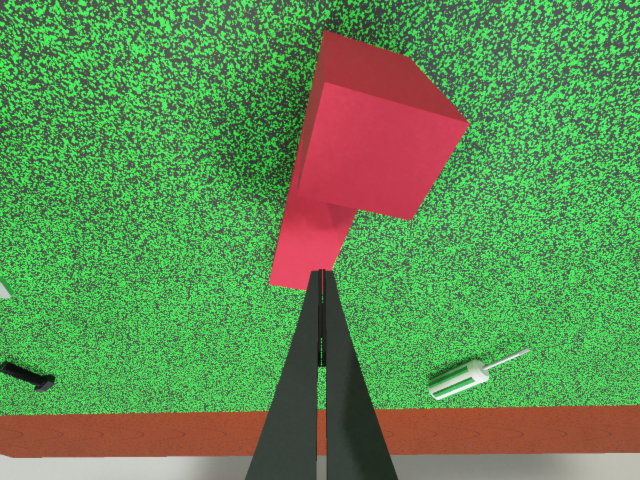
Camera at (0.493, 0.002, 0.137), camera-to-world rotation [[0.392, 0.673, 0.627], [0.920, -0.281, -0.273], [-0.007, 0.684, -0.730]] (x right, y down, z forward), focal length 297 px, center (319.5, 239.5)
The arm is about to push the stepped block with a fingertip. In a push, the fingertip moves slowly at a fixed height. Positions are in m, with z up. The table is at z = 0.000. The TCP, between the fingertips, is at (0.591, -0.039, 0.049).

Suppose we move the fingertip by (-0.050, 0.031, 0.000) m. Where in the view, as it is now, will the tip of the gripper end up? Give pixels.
(350, 163)

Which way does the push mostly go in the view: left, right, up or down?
up

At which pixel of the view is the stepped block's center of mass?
(335, 176)

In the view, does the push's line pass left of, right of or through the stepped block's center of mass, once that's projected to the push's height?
Through it

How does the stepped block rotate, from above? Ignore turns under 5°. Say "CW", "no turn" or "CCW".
no turn
